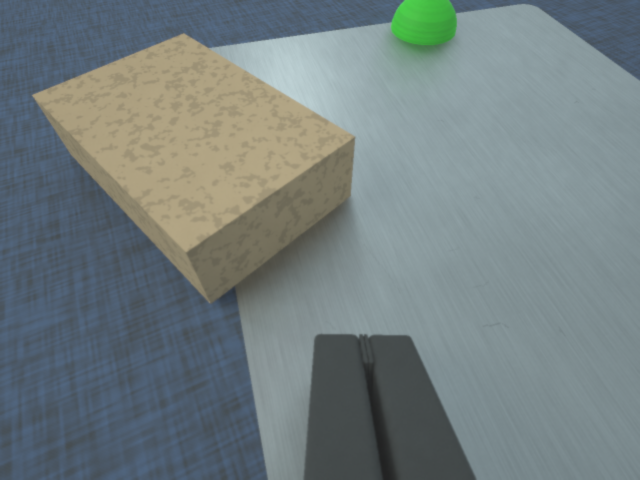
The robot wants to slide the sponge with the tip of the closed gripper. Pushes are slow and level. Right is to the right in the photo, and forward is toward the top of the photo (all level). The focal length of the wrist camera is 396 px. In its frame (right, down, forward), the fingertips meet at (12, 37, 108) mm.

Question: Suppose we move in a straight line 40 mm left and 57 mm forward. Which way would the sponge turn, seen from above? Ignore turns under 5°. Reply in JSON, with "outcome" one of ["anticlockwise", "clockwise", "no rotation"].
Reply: {"outcome": "no rotation"}
